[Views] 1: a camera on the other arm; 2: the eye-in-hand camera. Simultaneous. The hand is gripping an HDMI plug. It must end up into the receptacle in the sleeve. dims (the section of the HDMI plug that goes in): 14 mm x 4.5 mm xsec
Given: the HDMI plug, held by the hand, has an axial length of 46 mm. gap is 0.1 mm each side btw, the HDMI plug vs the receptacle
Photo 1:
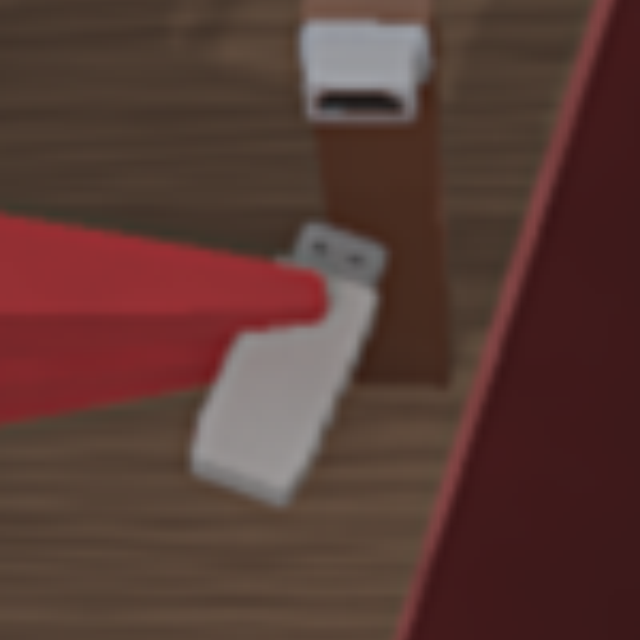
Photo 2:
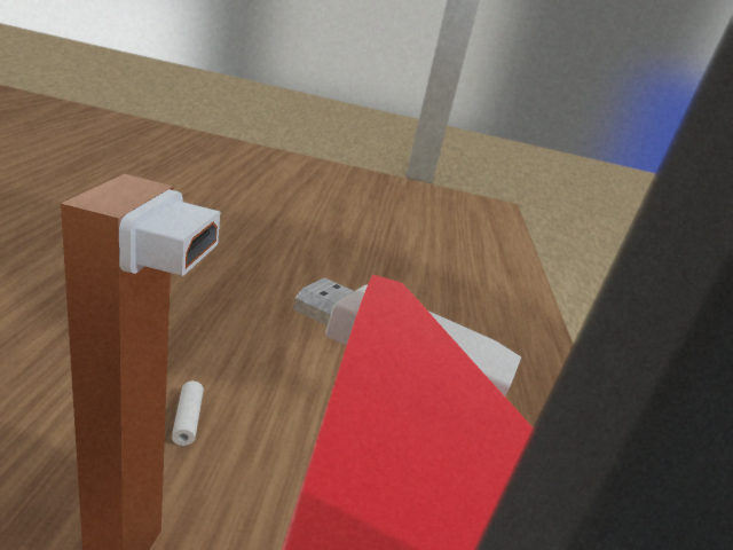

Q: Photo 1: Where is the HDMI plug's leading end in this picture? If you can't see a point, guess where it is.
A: (346, 240)
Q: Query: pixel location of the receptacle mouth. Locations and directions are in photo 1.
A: (359, 102)
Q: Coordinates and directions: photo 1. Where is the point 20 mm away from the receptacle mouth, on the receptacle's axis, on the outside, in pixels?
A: (347, 195)
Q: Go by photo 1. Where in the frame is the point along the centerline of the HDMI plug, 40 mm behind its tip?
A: (253, 449)
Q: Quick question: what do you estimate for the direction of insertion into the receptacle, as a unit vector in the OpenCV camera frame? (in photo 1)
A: [0.05, -0.84, 0.54]
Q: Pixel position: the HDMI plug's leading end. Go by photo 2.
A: (310, 291)
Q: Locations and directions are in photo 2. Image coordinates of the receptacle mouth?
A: (202, 242)
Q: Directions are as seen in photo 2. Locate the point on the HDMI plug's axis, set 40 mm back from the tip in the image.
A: (482, 371)
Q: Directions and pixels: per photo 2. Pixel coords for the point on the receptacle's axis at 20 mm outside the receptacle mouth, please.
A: (291, 265)
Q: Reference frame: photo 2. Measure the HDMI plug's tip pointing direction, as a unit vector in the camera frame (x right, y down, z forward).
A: [-0.88, -0.39, 0.27]
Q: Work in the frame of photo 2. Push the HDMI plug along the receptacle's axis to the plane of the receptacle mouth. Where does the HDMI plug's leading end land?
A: (200, 263)
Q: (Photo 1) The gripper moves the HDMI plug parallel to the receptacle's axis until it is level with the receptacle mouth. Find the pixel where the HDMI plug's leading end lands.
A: (361, 121)
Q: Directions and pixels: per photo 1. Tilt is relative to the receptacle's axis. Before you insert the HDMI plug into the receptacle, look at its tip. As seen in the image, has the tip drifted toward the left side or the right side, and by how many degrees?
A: The right side, 15.2 degrees
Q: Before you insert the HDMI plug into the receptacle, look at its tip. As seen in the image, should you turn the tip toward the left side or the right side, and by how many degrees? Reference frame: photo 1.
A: The left side, 15.2 degrees
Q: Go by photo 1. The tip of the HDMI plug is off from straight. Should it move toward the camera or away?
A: away
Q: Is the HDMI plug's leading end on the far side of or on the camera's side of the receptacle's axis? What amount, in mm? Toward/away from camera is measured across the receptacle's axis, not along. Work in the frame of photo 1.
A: Far side, 5 mm
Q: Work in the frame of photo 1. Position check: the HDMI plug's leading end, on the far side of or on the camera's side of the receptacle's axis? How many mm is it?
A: Far side, 5 mm
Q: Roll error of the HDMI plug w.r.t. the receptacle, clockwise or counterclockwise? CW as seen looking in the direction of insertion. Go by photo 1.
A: Clockwise
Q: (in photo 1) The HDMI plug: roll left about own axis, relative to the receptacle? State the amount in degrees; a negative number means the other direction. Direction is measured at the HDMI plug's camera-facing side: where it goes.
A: -8.0
